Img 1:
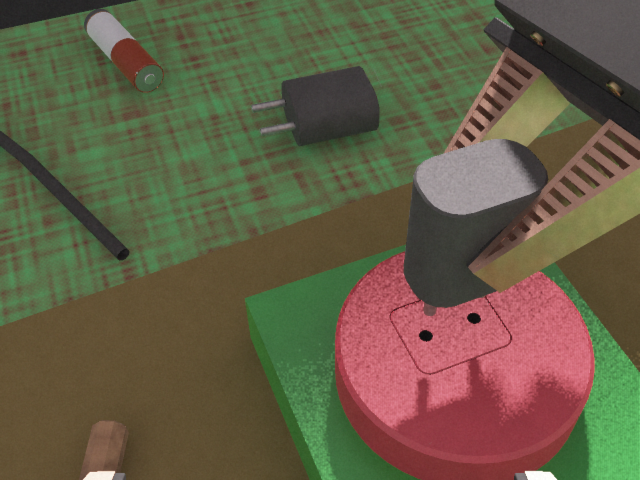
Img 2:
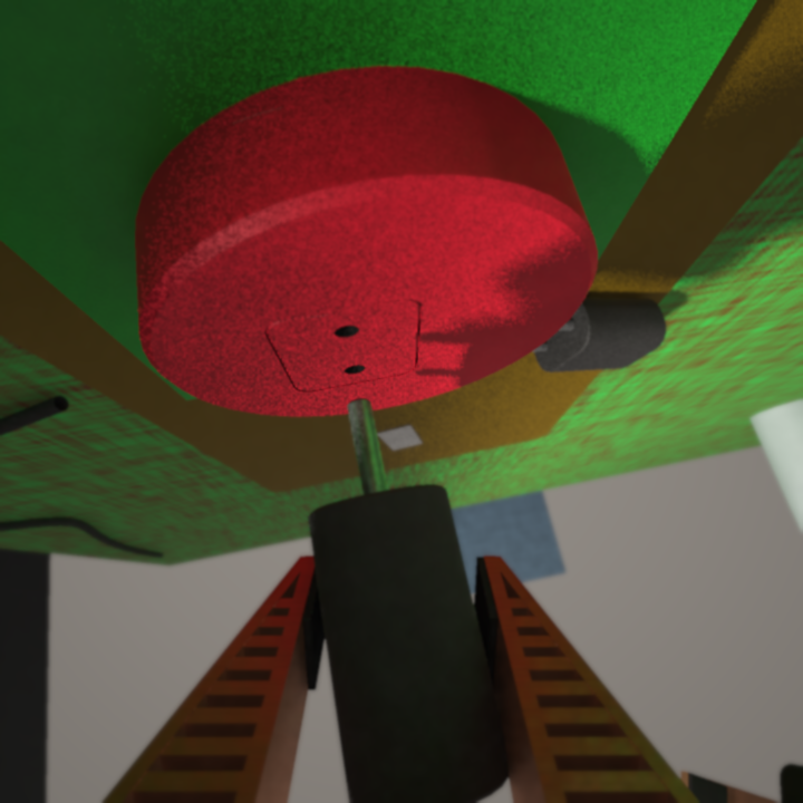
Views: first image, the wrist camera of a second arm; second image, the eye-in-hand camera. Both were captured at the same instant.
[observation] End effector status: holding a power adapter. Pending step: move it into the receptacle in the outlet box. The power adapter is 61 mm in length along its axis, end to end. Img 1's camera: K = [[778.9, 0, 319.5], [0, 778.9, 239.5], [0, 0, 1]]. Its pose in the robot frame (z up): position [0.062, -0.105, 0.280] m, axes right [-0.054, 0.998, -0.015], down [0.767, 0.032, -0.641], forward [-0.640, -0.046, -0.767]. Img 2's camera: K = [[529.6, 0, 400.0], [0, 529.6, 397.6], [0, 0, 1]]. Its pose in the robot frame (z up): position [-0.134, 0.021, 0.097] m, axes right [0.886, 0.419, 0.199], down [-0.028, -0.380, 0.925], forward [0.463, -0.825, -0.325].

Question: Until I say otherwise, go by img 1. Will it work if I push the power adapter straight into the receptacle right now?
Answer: Yes. It's lined up and straight, so guide it straight in.
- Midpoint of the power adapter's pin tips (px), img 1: (454, 302)
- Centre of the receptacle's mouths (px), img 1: (450, 327)
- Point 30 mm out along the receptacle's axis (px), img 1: (460, 275)
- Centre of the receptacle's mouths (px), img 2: (351, 352)
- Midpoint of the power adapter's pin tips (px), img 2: (362, 417)
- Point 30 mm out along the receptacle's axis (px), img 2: (377, 493)
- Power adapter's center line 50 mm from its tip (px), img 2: (414, 694)
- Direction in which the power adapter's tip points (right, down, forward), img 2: [-0.20, -0.92, 0.33]
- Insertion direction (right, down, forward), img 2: [-0.20, -0.92, 0.33]
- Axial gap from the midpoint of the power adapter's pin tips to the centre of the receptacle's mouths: 14 mm
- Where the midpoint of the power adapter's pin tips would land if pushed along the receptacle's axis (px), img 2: (349, 352)
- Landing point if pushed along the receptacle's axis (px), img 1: (449, 326)
